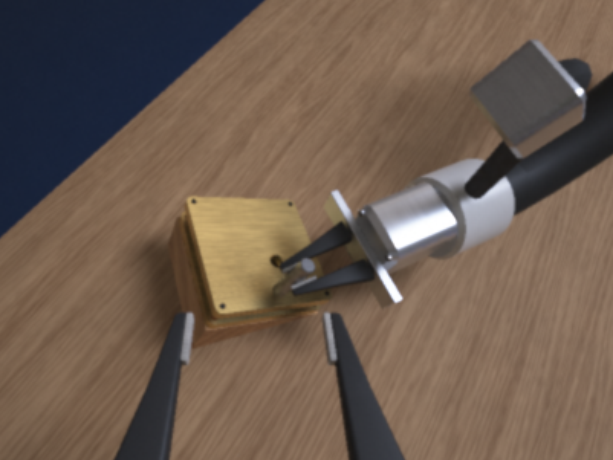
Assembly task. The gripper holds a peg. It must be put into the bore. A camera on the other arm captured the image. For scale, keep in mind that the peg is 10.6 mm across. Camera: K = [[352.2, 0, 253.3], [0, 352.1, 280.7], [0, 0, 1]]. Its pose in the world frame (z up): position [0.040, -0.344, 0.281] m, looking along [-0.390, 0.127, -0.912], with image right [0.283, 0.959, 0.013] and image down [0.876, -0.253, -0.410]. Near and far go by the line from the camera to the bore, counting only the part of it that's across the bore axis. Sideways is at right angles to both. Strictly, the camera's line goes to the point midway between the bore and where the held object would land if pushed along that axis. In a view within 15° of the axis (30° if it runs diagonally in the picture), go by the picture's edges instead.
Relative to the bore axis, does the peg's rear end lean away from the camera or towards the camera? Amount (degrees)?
Towards, 1°
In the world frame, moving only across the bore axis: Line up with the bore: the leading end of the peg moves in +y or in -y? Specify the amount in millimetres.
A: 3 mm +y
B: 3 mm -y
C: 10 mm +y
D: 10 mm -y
C
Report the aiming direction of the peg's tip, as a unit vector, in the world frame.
[-0.06, -0.39, -0.92]
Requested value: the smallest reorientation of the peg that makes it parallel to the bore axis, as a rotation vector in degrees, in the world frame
[1, -3, 1]
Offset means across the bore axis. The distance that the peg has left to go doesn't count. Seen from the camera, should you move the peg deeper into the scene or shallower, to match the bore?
Deeper
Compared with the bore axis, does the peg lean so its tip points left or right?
Left
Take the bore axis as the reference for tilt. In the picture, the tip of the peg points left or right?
left
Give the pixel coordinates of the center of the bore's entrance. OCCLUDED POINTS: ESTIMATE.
(276, 261)
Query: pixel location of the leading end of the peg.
(278, 291)
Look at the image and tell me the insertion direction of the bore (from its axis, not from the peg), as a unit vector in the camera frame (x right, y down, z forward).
[-0.37, 0.48, 0.80]
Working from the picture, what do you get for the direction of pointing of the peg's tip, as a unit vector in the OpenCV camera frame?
[-0.40, 0.43, 0.81]
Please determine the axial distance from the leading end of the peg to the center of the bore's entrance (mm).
4 mm
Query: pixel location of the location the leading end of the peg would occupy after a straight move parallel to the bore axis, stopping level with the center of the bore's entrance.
(276, 293)
